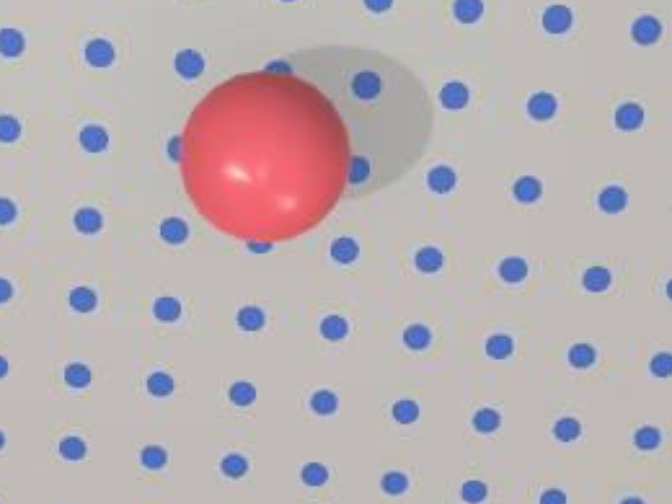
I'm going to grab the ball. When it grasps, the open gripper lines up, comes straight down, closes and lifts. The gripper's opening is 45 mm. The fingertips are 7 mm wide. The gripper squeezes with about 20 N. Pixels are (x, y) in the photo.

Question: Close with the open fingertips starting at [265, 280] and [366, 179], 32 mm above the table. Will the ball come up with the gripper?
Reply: No.
